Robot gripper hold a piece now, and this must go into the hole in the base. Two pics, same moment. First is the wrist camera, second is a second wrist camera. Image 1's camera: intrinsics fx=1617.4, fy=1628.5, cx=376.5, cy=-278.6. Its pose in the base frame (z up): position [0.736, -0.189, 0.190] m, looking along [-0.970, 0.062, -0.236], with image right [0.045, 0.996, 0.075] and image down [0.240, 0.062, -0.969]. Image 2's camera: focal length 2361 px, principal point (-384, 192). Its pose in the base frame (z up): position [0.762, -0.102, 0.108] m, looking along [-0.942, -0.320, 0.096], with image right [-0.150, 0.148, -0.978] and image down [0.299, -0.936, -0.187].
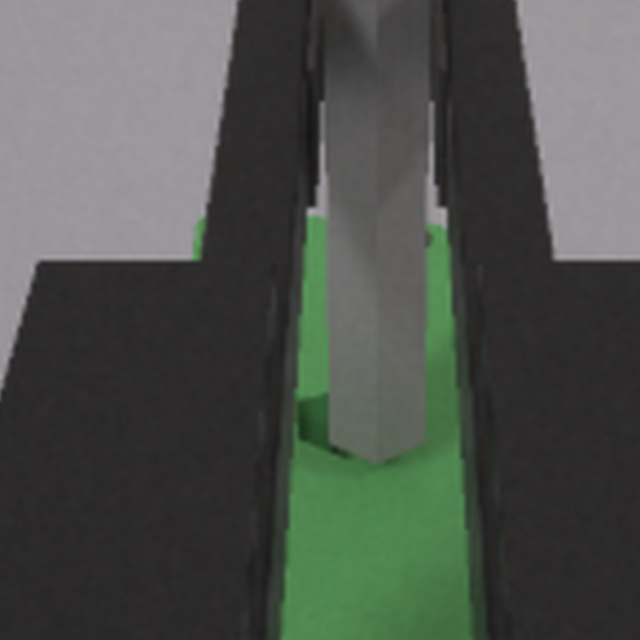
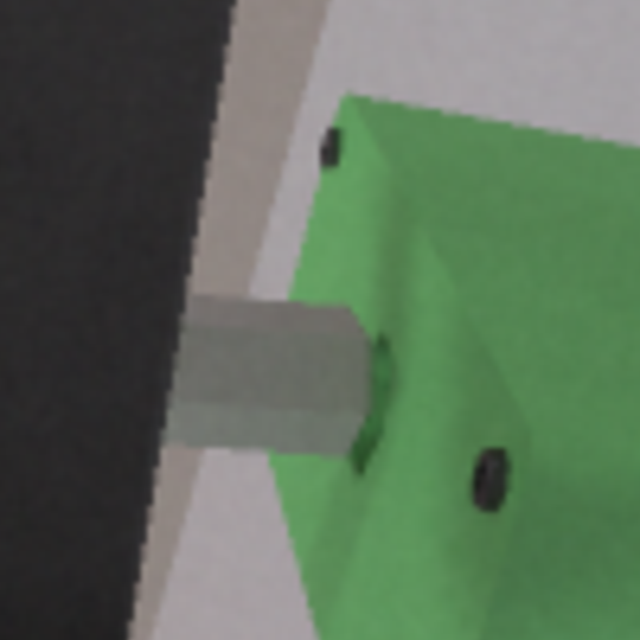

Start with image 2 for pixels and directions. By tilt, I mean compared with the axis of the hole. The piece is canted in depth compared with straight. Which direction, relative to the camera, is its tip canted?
Away from the camera
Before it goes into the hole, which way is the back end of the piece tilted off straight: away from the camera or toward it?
The back end is tilted 5° toward the camera.
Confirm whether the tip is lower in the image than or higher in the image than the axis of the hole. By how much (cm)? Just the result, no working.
Higher, 0.2 cm
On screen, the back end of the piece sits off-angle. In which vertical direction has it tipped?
Down
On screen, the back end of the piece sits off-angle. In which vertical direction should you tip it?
Up
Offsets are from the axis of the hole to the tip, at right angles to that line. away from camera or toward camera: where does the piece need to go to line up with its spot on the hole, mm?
away from camera, 5 mm
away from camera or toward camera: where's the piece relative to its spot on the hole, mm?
toward camera, 5 mm
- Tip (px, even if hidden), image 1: (376, 425)
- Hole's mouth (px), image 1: (345, 420)
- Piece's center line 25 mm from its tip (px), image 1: (376, 255)
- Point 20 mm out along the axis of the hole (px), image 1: (357, 274)
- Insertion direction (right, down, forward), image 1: [-0.08, 0.97, 0.24]
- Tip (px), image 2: (354, 381)
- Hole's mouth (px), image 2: (369, 404)
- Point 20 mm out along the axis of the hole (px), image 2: (140, 360)
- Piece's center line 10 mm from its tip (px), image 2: (237, 373)
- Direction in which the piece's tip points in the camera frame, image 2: [1.00, 0.07, 0.00]
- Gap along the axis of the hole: 0.3 cm
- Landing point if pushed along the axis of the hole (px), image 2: (387, 388)
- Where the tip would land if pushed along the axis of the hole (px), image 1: (375, 446)
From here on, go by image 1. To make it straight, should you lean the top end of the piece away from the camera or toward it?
away
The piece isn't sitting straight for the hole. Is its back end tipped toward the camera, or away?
Toward
